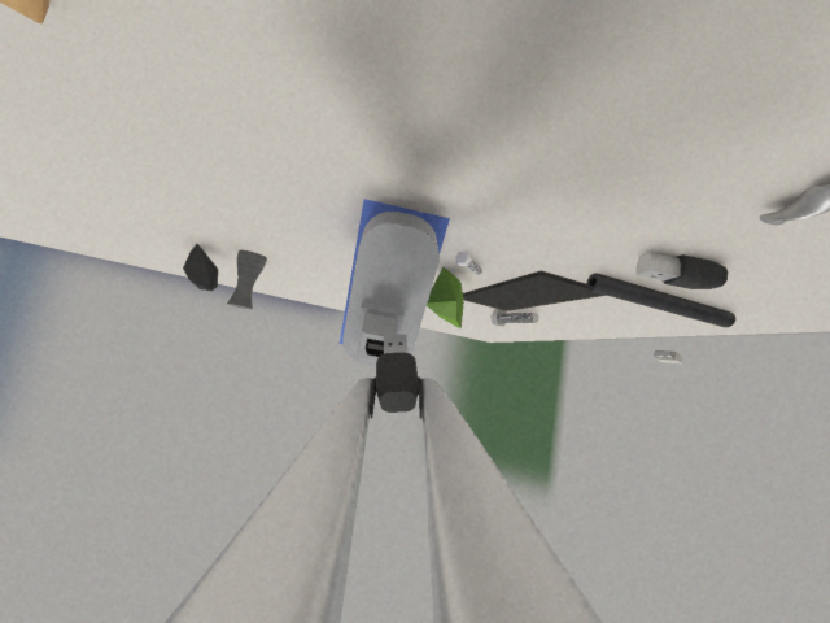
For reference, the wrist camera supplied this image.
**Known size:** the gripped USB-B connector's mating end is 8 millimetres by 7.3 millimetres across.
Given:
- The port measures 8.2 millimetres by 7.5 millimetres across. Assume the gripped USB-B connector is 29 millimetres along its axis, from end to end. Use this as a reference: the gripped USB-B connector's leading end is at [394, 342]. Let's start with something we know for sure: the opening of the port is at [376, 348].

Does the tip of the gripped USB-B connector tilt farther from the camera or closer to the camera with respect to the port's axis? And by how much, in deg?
Closer, 1 degree

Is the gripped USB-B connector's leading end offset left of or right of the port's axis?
Right

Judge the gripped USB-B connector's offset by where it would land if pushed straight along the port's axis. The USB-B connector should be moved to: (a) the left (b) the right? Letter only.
a

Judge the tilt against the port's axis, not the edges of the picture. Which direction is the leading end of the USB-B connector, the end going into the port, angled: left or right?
left

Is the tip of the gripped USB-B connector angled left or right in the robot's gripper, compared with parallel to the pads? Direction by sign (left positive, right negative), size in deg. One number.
4

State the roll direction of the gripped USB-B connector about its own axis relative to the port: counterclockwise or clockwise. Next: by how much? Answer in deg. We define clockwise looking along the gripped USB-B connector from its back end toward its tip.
Counterclockwise, 13 degrees

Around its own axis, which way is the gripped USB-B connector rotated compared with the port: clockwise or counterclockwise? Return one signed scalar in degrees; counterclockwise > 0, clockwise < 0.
13

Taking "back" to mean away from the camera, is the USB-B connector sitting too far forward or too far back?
too far forward

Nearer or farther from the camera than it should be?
nearer
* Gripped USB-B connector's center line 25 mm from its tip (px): [397, 391]
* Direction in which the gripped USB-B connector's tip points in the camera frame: [-0.06, -0.52, 0.85]
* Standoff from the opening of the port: 2 mm
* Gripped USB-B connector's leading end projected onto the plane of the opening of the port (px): [395, 339]
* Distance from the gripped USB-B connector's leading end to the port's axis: 8 mm
